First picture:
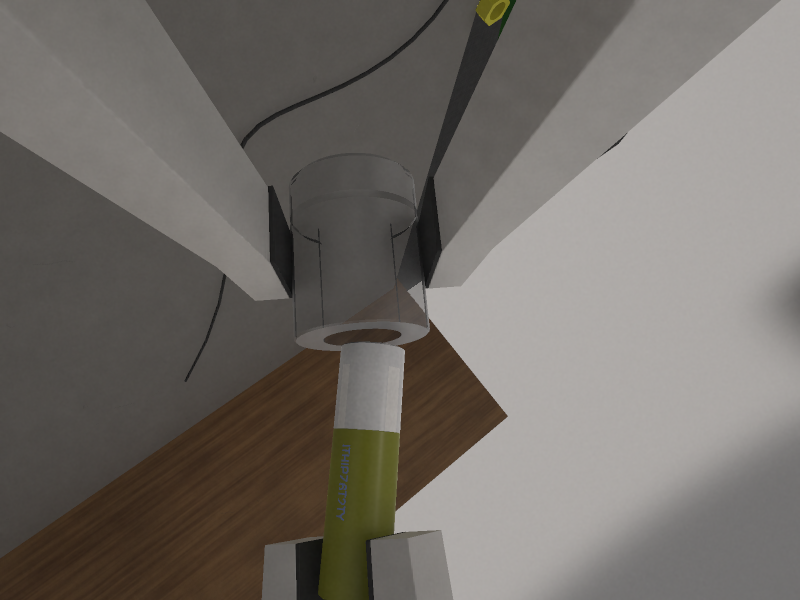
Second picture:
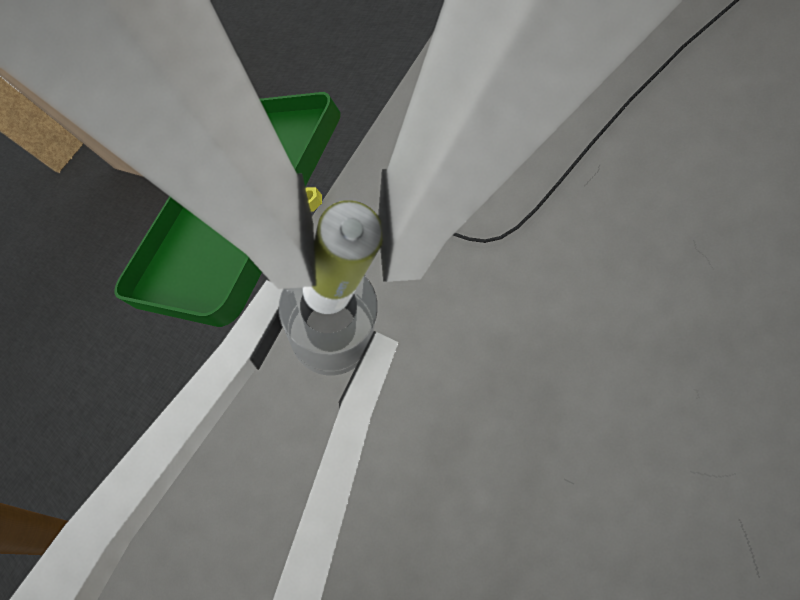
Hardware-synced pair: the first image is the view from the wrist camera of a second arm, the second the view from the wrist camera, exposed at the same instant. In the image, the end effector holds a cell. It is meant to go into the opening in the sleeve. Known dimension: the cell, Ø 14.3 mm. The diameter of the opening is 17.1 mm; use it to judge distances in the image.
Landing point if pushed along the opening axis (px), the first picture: (372, 340)
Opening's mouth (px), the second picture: (328, 305)
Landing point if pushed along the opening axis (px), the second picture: (327, 292)
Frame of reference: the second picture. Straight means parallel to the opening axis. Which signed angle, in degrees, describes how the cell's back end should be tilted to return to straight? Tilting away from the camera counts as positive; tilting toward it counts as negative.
+5°
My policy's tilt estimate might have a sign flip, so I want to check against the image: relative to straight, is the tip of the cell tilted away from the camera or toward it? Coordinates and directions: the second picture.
The tip is tilted away from the camera.
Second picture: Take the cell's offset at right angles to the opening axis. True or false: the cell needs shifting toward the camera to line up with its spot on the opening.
True
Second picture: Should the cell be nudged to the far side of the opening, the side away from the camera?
No
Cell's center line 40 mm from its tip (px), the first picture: (358, 541)
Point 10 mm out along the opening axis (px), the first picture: (365, 383)
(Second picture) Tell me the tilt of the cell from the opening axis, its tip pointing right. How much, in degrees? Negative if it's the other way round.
-7
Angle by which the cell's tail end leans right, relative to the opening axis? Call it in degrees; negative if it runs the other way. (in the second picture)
7
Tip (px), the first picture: (373, 347)
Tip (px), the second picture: (327, 291)
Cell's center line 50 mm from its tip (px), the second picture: (351, 230)
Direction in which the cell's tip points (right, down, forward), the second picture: [-0.22, 0.25, 0.94]
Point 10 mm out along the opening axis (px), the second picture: (327, 295)
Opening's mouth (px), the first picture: (362, 337)
